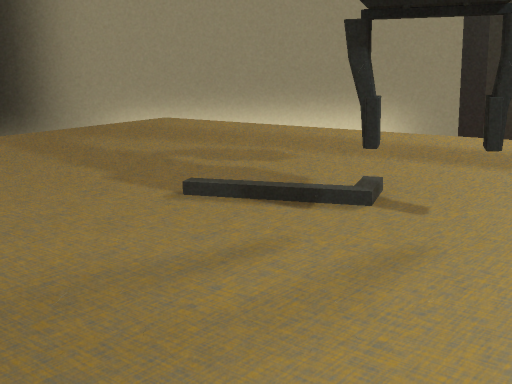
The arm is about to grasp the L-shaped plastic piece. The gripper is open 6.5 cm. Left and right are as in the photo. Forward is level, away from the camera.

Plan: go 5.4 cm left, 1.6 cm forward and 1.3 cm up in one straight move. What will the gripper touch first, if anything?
Nothing
